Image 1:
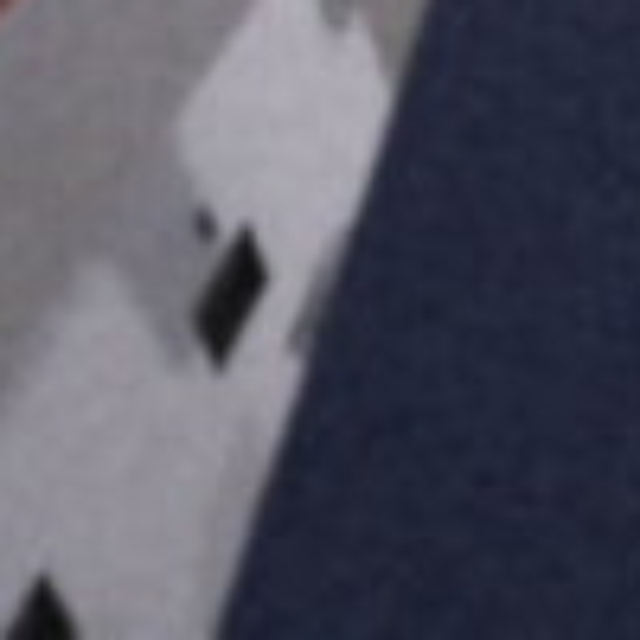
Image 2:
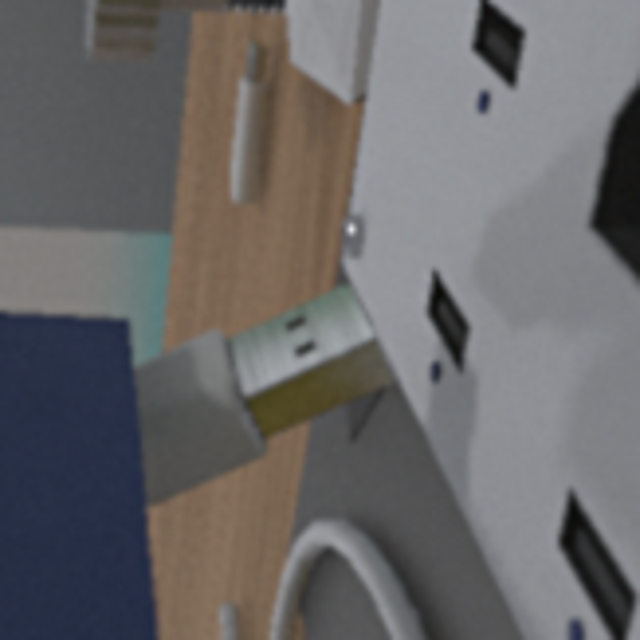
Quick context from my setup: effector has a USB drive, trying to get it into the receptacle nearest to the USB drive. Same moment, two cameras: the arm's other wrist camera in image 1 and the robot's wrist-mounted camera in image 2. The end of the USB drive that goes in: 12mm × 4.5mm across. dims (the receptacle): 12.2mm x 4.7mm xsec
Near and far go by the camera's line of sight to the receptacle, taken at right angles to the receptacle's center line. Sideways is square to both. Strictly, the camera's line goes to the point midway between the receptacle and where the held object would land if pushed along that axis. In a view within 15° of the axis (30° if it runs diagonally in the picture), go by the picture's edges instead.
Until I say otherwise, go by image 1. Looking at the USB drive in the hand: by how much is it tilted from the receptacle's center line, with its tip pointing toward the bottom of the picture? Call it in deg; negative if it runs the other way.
26
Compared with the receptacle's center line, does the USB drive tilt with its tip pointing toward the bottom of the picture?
Yes
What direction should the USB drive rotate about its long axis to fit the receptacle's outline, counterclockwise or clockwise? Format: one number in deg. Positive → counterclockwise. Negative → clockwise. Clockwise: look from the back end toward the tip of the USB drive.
-3
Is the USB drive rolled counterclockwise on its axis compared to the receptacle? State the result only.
Yes
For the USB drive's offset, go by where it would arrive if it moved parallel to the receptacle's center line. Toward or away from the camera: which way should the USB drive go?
Away from the camera
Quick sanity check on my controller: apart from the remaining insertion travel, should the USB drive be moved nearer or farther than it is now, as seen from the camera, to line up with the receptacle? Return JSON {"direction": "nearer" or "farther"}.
{"direction": "farther"}
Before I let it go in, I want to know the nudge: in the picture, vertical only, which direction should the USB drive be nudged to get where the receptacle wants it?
Up
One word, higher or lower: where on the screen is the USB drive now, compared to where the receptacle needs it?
lower
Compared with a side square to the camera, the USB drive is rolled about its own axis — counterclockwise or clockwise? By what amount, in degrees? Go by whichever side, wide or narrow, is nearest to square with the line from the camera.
Counterclockwise, 18°
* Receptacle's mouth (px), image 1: (232, 295)
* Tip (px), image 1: (333, 316)
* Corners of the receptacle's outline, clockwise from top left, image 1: (246, 216), (272, 277), (218, 380), (189, 315)
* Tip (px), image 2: (373, 329)
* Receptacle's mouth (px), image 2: (447, 319)
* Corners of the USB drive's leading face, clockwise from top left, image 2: (349, 281), (377, 336), (399, 381), (369, 323)
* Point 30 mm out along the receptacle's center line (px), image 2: (101, 303)
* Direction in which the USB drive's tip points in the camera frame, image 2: [0.89, -0.43, -0.13]
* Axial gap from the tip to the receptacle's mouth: 7 mm
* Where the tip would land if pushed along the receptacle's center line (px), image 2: (458, 333)
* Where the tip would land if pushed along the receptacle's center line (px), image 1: (219, 329)
